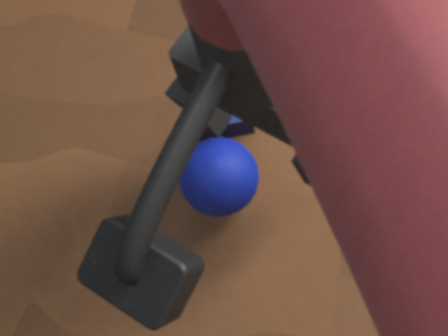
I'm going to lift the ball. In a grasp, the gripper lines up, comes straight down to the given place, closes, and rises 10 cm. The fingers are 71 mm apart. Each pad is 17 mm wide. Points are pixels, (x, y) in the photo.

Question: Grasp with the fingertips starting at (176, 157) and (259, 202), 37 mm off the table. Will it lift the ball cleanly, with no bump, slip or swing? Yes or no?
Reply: Yes
